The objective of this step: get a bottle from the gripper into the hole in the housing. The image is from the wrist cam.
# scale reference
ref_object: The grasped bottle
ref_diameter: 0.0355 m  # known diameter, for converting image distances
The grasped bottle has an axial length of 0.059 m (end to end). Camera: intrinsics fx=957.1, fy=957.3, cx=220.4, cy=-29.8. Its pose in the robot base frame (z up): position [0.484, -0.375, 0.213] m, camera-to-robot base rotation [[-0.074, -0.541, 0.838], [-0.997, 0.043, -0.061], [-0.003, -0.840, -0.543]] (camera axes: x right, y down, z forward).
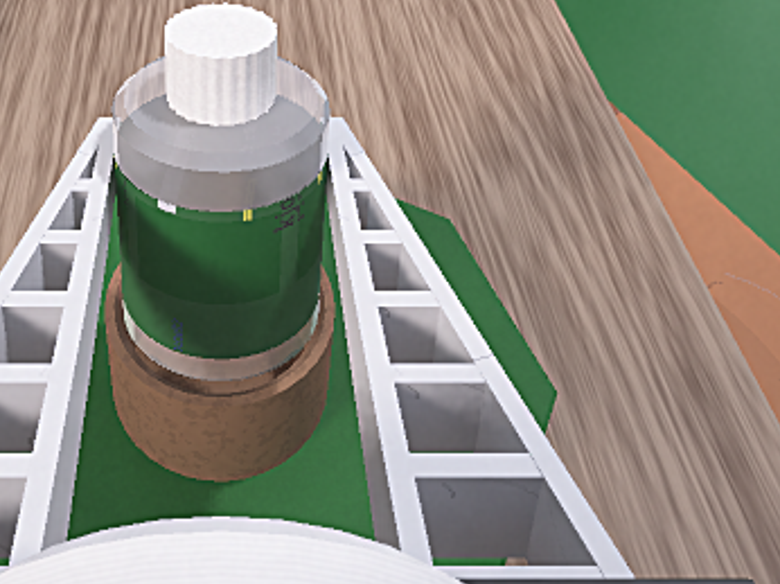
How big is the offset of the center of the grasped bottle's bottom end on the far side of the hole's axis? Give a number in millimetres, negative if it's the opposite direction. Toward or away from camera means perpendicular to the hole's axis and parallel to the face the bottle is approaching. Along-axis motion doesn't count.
-13

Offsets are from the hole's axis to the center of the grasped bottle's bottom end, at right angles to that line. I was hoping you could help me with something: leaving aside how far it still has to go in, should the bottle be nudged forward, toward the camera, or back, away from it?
back

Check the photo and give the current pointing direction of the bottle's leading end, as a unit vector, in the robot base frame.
[-0.13, 0.01, -0.99]

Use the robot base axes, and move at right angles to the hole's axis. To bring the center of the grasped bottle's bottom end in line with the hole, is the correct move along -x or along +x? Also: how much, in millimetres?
+x, 13 mm

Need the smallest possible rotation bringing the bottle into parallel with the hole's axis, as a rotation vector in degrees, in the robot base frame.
[-1, -7, 0]

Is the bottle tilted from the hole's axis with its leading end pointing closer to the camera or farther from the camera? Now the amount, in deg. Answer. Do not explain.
Closer, 7°

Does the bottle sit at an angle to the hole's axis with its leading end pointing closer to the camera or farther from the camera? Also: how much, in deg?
Closer, 7°
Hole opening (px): [219, 300]
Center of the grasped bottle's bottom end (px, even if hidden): [220, 310]
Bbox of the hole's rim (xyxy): [124, 227, 314, 387]
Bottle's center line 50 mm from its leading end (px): [220, 76]
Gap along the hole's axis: 14 mm
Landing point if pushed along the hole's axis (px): [221, 357]
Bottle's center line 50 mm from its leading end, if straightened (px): [219, 100]
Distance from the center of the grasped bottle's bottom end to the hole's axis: 13 mm
